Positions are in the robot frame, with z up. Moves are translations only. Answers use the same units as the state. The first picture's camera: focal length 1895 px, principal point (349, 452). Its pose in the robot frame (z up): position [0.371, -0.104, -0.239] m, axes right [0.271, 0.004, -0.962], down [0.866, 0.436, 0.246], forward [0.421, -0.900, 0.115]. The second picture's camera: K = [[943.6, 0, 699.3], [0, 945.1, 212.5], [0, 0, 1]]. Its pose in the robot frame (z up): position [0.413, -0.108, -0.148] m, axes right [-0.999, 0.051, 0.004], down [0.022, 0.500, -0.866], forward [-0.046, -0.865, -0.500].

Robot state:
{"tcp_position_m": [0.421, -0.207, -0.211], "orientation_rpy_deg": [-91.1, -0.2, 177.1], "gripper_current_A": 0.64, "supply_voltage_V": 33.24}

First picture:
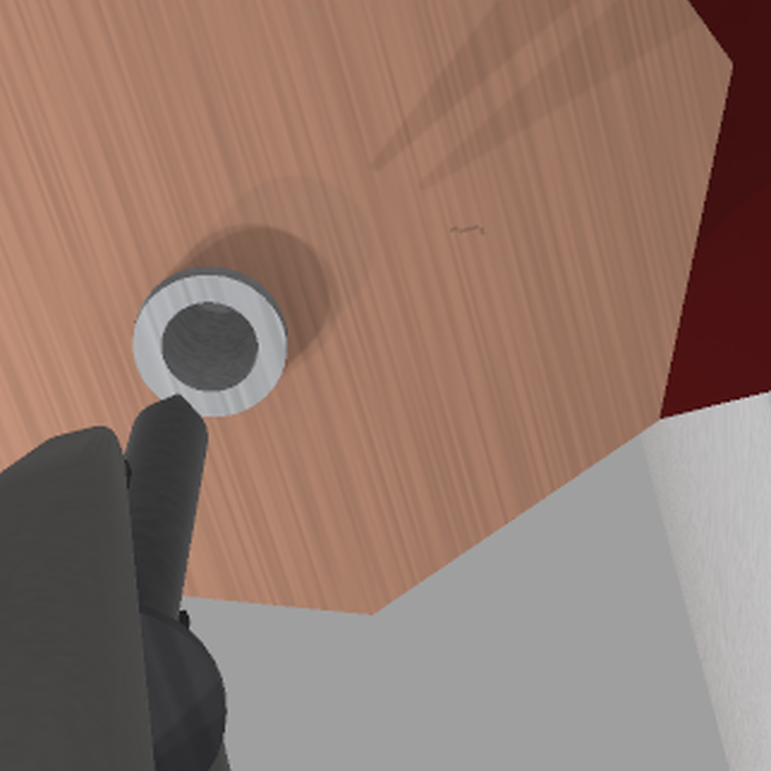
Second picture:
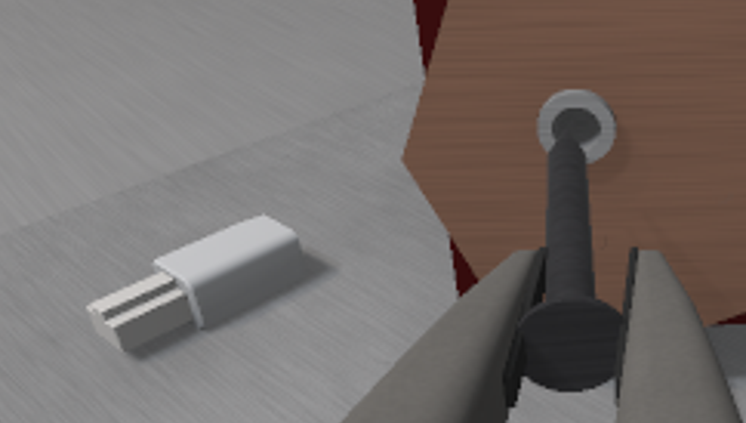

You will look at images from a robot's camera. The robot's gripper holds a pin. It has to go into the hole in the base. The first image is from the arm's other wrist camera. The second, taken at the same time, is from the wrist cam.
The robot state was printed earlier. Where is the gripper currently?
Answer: [0.421, -0.207, -0.211]
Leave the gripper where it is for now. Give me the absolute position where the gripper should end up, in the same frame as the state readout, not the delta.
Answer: [0.421, -0.207, -0.211]
